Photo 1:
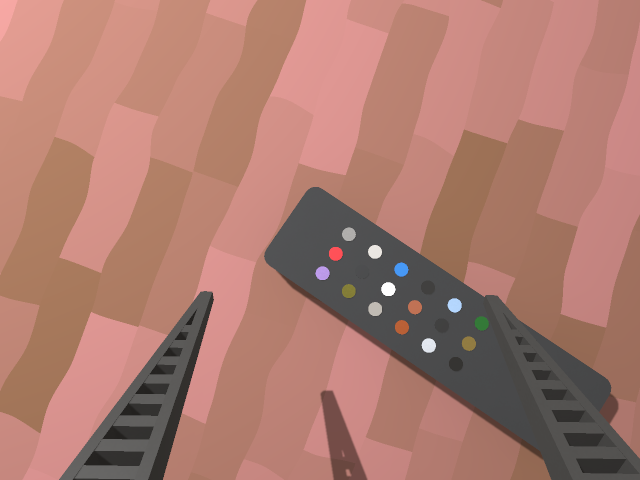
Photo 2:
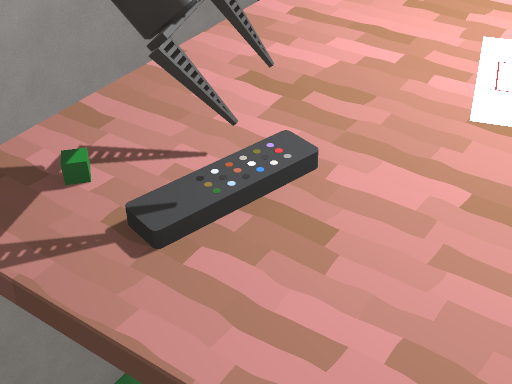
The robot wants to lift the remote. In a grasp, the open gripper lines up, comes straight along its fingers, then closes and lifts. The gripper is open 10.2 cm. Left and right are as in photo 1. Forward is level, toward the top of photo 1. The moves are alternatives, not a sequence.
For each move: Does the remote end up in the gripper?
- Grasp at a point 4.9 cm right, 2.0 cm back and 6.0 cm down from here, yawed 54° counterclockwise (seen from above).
Yes.
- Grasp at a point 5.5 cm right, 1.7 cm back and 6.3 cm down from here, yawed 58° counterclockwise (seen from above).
Yes.
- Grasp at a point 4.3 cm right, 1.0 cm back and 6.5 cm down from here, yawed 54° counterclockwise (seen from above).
Yes.
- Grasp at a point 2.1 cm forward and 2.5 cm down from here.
No.
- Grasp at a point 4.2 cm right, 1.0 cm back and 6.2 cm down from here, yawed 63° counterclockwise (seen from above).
Yes.
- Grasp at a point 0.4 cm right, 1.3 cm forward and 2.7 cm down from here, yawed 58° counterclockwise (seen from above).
No.
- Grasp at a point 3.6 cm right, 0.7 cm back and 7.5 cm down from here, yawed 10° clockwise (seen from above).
No.
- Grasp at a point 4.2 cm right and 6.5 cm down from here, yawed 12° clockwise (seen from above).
No.
